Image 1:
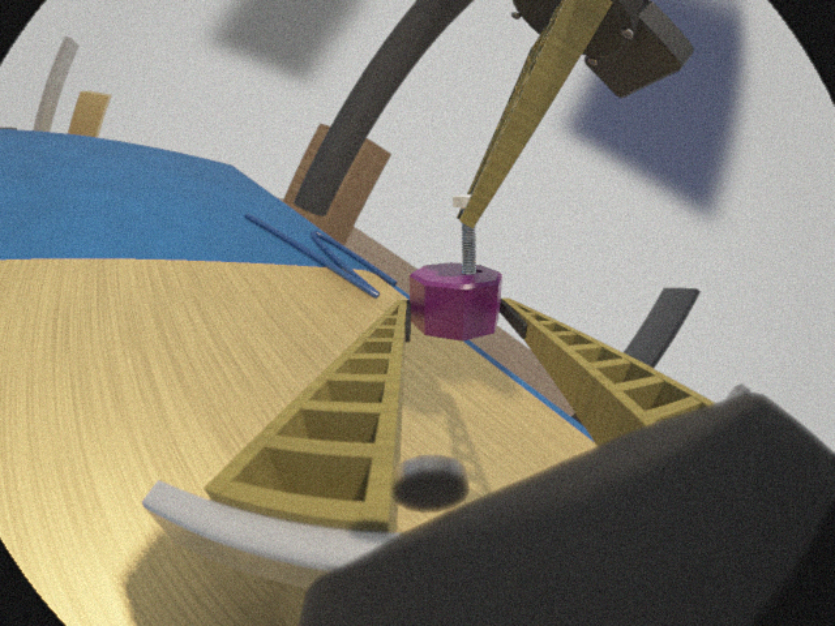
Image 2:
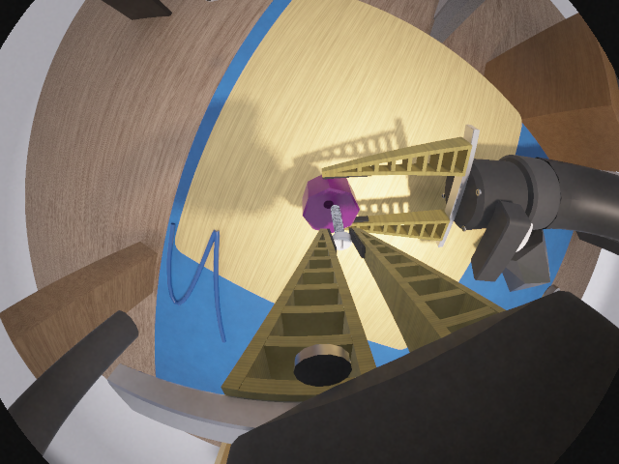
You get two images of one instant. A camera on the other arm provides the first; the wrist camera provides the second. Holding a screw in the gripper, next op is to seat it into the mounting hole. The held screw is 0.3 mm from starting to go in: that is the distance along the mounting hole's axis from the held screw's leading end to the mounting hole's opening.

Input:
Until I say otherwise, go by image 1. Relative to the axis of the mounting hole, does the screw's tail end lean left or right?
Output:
Left

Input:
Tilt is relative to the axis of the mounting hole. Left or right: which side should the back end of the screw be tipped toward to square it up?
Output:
Right

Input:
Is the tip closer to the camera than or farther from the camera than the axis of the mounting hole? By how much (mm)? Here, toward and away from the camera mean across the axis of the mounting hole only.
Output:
Closer, 4.6 mm

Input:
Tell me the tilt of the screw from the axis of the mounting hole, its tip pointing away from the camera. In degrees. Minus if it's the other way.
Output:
1

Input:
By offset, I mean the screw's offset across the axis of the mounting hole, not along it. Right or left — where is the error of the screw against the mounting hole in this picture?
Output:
Left
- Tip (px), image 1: [469, 272]
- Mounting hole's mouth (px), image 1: [474, 270]
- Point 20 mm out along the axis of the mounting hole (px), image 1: [476, 223]
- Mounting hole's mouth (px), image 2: [328, 204]
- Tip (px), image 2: [335, 208]
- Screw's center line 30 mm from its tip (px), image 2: [341, 243]
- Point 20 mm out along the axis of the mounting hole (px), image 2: [331, 225]
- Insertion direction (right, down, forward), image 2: [0.00, -0.67, 0.75]
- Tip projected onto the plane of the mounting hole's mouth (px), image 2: [335, 207]
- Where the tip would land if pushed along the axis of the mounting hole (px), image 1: [469, 273]
